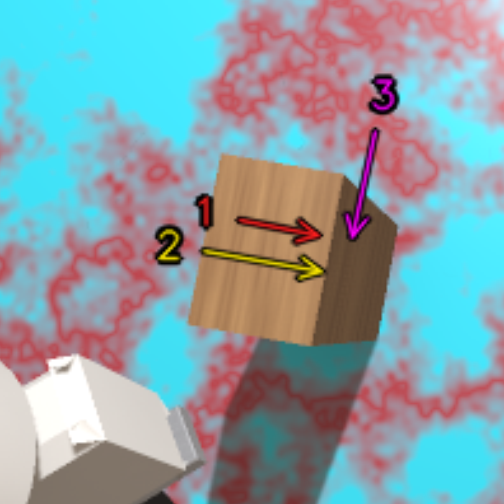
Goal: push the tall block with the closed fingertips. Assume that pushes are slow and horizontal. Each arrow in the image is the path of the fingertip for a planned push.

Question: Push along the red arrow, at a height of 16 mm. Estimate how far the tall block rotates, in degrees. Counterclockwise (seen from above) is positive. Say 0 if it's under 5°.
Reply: -22
